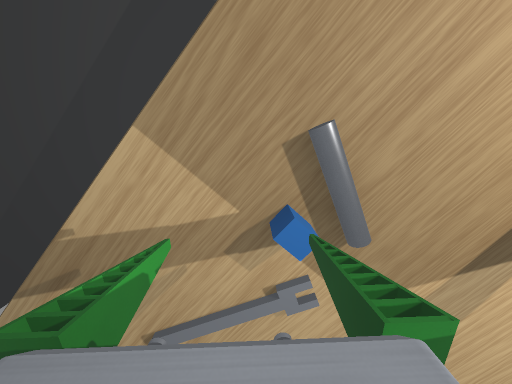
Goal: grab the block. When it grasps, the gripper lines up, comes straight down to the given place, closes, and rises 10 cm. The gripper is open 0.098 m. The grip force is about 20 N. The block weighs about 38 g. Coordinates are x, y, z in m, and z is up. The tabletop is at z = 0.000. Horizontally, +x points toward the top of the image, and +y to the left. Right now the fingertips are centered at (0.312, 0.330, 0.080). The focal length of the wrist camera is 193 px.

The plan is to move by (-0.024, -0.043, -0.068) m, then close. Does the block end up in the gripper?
Yes

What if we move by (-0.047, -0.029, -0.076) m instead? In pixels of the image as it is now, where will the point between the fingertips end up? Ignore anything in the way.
(269, 242)

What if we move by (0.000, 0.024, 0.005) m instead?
(204, 245)

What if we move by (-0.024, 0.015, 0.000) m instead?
(220, 270)

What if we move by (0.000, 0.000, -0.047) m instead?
(242, 214)

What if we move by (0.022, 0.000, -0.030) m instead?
(241, 198)

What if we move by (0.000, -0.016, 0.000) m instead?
(262, 240)

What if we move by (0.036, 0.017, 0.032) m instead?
(201, 209)

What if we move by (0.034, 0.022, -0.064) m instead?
(220, 175)
